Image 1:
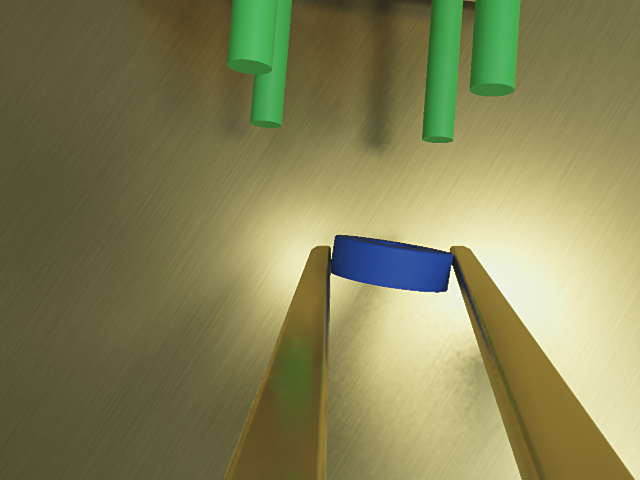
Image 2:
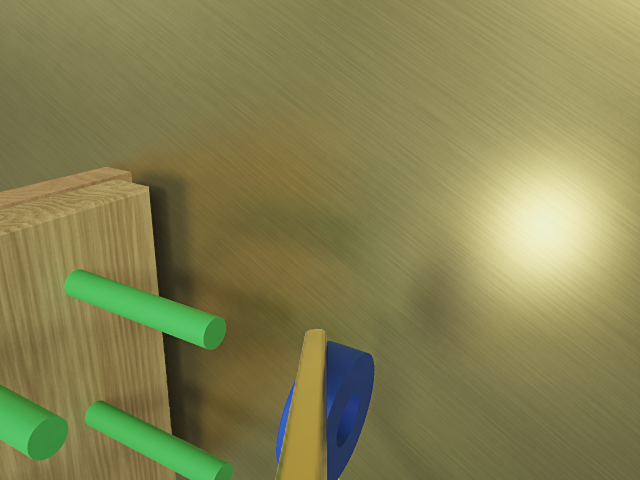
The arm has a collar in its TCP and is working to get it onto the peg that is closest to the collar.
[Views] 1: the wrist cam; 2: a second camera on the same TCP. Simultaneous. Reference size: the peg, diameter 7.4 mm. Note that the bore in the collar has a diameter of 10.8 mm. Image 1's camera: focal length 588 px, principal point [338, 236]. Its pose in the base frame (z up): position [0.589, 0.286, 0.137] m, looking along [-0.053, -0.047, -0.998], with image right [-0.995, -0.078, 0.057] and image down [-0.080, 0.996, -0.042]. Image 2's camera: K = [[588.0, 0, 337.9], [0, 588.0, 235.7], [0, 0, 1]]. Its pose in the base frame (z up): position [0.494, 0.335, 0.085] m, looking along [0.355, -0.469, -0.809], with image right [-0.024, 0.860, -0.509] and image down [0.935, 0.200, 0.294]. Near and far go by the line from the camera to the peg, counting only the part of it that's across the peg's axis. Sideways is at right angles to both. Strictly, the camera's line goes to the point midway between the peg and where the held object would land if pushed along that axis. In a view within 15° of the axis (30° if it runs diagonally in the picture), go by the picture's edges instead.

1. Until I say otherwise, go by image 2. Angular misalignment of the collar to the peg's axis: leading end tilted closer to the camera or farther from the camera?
closer
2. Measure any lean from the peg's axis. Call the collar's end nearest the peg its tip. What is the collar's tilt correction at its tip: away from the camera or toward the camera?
The tip needs 7° away from the camera.
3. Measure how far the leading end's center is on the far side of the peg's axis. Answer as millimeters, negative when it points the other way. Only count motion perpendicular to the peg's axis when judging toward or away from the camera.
5
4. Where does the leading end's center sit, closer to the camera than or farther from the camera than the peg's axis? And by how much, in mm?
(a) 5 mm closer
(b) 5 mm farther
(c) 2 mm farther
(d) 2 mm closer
b
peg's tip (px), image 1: [437, 139]
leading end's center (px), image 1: [393, 243]
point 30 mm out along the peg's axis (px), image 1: [428, 266]
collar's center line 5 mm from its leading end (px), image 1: [390, 265]
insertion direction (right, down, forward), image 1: [0.08, -1.00, 0.05]
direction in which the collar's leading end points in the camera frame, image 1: [0.15, -0.99, -0.05]
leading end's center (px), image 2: [309, 405]
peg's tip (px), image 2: [214, 333]
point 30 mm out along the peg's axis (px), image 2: [331, 375]
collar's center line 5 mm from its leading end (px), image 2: [331, 414]
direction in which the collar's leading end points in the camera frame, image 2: [-0.90, -0.23, 0.36]
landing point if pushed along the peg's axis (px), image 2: [215, 368]
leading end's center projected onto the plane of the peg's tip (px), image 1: [401, 136]
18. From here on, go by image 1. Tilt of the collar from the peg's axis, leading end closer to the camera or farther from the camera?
closer
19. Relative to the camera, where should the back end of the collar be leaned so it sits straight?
Toward the camera
